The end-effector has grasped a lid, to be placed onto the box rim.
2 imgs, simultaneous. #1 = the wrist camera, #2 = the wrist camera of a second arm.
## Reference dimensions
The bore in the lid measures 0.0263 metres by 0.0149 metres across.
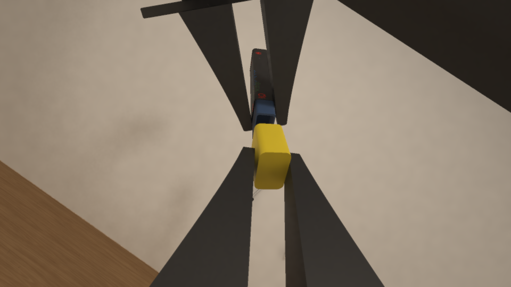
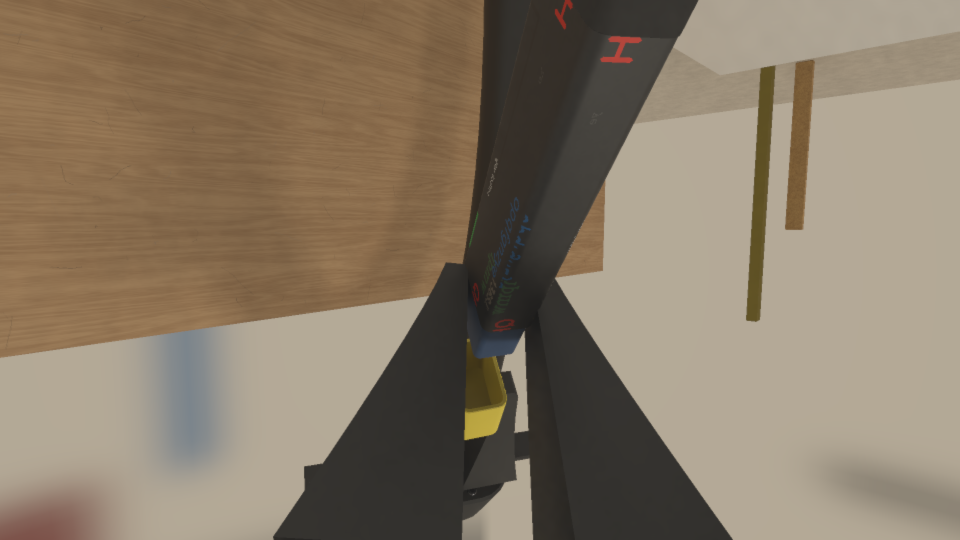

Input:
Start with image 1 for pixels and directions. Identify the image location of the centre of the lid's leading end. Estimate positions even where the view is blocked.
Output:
(265,142)

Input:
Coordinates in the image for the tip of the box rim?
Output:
(263,127)

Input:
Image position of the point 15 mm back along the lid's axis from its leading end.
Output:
(269,157)

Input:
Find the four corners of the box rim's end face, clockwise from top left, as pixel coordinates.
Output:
(256,112), (276,114), (270,141), (252,140)

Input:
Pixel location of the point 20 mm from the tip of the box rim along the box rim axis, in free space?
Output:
(264,145)

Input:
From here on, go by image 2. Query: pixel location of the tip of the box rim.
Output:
(486,322)

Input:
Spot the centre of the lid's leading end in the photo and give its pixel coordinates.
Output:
(476,372)

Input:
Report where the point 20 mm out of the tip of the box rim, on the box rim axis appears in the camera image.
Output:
(476,349)

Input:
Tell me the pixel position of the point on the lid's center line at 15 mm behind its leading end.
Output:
(472,389)

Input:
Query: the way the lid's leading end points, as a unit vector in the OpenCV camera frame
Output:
[0.09, -0.61, -0.79]

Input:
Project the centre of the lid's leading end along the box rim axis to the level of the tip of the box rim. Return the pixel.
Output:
(488,340)

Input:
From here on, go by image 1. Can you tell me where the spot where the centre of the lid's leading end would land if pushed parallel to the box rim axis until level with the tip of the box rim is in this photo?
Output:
(263,120)

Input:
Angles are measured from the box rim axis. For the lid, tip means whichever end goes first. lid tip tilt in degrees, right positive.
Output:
-5

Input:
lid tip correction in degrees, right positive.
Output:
5

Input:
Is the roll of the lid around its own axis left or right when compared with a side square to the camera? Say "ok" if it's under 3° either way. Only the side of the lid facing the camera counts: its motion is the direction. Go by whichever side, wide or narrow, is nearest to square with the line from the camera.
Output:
right

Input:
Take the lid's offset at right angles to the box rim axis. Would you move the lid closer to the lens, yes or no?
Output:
No

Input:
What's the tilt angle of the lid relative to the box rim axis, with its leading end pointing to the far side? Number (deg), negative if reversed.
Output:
1

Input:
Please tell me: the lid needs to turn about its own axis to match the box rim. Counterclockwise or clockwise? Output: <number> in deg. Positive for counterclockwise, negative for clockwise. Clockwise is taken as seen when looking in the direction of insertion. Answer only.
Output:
0

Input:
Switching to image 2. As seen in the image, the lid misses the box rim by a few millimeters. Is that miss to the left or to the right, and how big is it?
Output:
To the right, 3.0 mm

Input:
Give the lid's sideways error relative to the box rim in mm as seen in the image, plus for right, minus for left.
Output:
+3.0 mm
